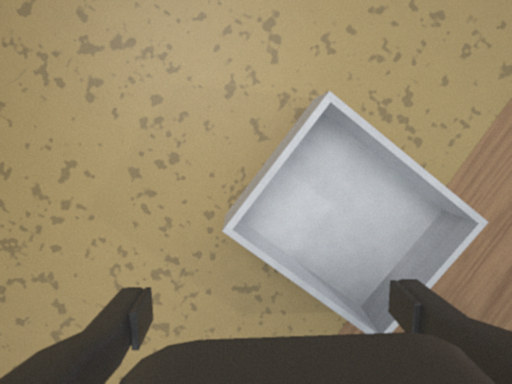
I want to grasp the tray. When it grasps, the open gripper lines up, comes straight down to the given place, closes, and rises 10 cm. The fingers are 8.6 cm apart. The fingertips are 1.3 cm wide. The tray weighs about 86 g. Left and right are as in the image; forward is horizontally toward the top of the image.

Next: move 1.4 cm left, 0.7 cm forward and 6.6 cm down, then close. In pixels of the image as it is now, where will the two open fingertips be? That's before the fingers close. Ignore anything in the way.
[157, 232] and [313, 228]

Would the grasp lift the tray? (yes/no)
no
